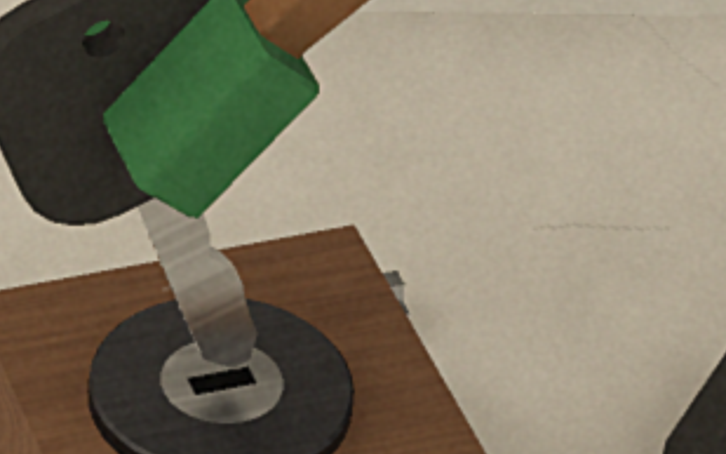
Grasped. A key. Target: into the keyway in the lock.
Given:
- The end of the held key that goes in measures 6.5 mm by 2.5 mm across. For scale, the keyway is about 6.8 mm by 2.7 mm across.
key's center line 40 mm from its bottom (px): [118, 77]
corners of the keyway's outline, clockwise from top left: [186, 378], [248, 366], [257, 383], [195, 396]
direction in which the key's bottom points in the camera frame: [0.33, 0.57, 0.76]
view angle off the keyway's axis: 48°
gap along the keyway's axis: 3.9 mm
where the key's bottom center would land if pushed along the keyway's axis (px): [233, 385]
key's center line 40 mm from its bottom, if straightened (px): [270, 34]
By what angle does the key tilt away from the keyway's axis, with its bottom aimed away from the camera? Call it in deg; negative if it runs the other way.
8
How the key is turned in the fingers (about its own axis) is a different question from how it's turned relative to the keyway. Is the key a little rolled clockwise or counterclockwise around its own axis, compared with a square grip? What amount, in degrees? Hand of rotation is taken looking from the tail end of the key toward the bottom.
0°
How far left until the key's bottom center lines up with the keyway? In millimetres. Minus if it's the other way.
1.3
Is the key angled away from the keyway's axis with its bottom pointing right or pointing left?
right
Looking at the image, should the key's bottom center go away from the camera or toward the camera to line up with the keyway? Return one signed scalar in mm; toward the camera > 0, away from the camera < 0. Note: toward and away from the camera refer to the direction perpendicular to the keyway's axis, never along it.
-0.4
